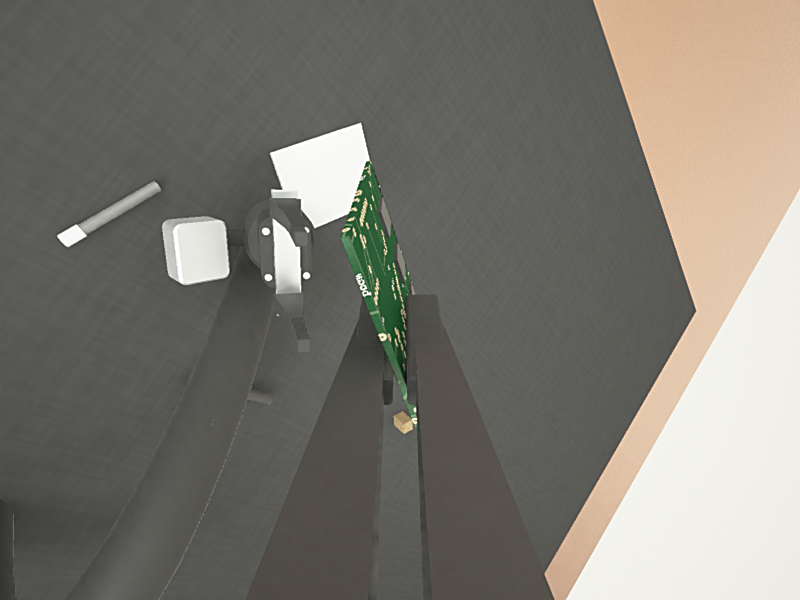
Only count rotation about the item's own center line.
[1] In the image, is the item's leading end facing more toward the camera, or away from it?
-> away
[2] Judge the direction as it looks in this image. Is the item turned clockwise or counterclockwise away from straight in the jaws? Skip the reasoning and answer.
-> counterclockwise
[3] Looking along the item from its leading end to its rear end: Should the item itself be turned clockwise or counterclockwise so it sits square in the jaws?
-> counterclockwise
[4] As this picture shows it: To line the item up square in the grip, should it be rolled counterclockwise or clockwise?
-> clockwise
